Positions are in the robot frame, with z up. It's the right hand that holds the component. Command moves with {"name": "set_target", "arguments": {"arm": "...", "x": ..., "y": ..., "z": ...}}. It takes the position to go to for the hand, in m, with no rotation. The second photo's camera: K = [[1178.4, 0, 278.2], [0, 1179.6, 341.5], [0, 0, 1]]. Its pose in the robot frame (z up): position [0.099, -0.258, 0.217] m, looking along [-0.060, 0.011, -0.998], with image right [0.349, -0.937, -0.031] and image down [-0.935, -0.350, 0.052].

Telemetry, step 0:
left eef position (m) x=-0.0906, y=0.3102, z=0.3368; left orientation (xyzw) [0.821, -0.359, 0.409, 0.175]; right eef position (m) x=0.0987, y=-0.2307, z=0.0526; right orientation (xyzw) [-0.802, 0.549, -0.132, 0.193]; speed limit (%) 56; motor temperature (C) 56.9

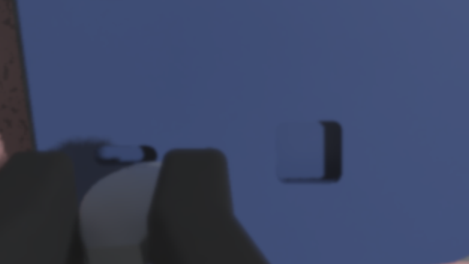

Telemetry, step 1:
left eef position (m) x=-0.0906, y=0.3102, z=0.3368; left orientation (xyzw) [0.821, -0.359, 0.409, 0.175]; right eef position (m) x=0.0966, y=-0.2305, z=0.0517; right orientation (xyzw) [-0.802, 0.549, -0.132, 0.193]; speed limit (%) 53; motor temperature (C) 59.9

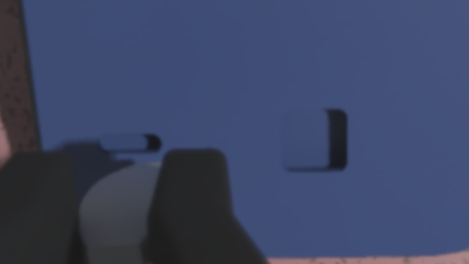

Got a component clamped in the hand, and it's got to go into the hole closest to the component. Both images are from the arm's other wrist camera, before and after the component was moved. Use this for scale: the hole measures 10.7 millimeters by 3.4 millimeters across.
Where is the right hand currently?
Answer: x=0.0966, y=-0.2305, z=0.0517
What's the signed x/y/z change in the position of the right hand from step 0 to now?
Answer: x=-0.0021, y=0.0002, z=-0.0009
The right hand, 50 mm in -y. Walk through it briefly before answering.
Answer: Now at x=0.0966, y=-0.2305, z=0.0517
Move by x=0.0000, y=-0.0500, z=0.0000
x: 0.0966 + 0.0000 = 0.0966
y: -0.2305 - 0.0500 = -0.2805
z: 0.0517 + 0.0000 = 0.0517
Answer: {"name": "set_target", "arguments": {"arm": "right", "x": 0.0966, "y": -0.2805, "z": 0.0517}}
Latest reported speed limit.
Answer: 53%
